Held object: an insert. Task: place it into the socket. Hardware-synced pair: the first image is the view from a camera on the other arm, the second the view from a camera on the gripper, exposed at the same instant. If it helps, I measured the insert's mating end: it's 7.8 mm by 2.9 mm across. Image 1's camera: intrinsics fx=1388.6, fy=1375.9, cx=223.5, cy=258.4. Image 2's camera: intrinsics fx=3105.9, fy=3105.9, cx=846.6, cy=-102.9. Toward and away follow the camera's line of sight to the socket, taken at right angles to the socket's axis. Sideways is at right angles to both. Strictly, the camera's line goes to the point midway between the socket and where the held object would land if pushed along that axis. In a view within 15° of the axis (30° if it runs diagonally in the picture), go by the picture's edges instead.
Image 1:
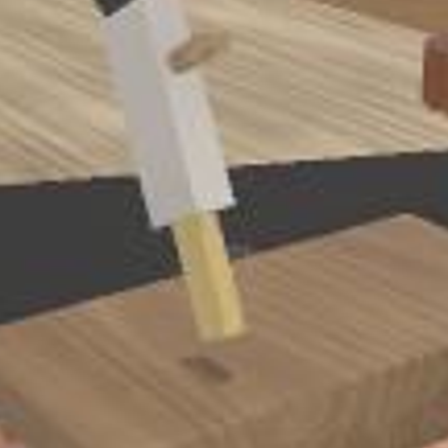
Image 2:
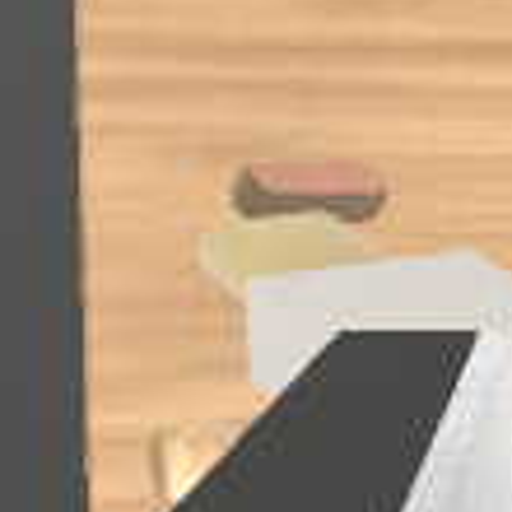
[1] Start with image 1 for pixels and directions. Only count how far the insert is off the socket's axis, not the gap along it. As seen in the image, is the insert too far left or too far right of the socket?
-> Too far right
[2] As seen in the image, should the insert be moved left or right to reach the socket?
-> Left
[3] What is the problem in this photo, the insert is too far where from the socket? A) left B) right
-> B
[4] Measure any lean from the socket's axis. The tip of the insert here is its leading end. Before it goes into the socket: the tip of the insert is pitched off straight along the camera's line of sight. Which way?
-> Toward the lens
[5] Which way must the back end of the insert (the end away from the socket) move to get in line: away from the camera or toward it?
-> Toward it
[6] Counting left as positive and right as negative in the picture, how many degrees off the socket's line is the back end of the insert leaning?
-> 12.3°
